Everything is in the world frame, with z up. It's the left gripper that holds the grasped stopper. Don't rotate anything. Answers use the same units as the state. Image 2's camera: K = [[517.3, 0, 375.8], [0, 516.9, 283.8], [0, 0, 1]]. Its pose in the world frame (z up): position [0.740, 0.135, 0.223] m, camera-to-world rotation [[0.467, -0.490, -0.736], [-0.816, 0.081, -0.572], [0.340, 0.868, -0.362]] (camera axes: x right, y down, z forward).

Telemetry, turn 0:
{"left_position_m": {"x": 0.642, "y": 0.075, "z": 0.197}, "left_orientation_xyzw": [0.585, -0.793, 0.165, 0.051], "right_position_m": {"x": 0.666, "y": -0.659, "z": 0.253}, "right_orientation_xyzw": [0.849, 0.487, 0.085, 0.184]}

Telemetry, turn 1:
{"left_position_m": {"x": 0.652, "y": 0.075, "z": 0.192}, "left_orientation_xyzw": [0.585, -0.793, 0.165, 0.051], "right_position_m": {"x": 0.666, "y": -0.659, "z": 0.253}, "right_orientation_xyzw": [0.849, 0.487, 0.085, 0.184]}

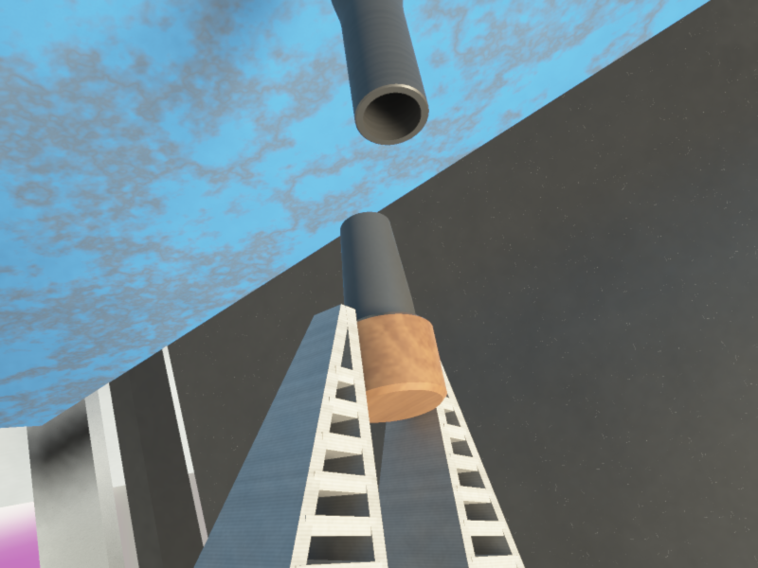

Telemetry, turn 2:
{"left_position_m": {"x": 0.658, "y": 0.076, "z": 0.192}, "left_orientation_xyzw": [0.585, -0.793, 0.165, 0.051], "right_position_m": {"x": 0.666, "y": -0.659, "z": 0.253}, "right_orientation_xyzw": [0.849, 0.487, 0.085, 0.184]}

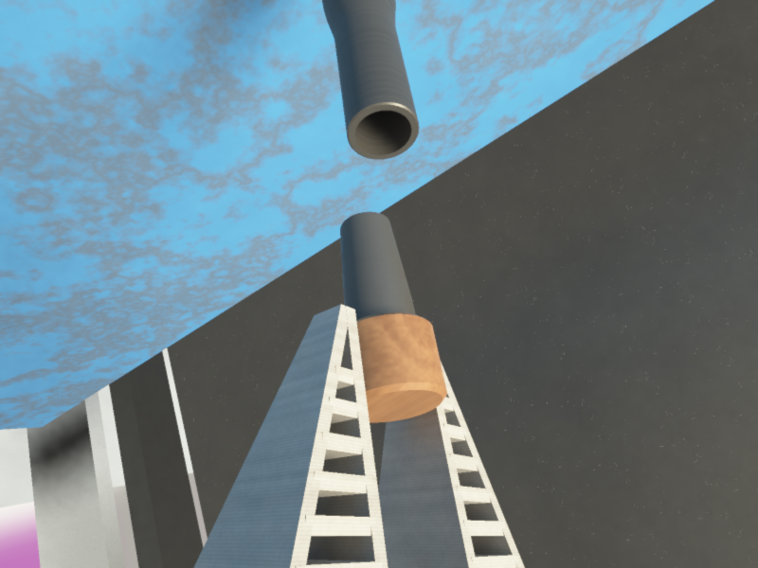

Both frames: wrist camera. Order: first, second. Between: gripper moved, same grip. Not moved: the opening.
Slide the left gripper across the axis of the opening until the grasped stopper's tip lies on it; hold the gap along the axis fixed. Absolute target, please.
{"x": 0.661, "y": 0.069, "z": 0.194}

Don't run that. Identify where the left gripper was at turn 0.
{"x": 0.642, "y": 0.075, "z": 0.197}

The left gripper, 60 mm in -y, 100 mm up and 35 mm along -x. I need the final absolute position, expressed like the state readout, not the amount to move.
{"x": 0.623, "y": 0.016, "z": 0.292}
